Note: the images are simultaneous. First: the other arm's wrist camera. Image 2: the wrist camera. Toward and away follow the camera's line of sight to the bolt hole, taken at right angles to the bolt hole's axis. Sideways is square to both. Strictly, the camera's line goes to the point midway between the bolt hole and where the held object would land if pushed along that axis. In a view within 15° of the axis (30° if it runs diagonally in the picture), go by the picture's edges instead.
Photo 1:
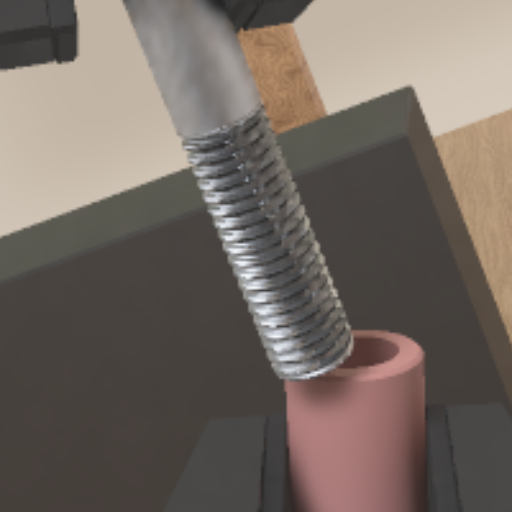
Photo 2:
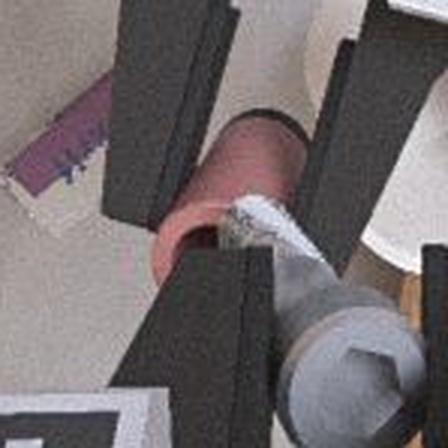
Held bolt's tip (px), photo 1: (315, 356)
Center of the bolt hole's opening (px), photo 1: (354, 351)
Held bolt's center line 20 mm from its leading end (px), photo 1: (239, 166)
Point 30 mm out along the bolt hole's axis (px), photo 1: (342, 43)
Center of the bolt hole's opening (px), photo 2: (211, 262)
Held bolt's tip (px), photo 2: (252, 229)
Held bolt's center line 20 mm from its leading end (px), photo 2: (287, 282)
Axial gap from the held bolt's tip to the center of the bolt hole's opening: 1.8 mm
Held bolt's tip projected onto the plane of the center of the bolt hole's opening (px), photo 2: (255, 223)
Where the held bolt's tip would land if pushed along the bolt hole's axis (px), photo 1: (316, 375)

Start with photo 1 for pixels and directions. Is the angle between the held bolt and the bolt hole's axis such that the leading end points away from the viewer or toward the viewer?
Away

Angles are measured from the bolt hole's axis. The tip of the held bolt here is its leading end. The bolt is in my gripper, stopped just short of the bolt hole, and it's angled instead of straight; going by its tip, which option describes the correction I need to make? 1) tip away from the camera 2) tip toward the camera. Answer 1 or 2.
2

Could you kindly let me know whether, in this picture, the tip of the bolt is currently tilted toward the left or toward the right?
The tip is tilted toward the right.

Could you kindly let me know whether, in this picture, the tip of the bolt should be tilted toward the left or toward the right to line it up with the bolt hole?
The tip should be tilted toward the left.

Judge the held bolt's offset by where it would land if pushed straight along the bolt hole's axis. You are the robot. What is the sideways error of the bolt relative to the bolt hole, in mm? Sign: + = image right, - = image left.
-3.7 mm

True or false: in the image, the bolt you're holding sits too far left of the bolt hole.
True

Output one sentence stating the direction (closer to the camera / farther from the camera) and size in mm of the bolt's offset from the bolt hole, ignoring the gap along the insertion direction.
The bolt is 5.6 mm closer to the camera.

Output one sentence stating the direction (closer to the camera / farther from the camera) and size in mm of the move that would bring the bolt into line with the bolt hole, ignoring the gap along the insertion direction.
Move it 5.6 mm farther from the camera.

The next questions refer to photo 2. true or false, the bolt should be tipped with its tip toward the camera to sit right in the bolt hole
true
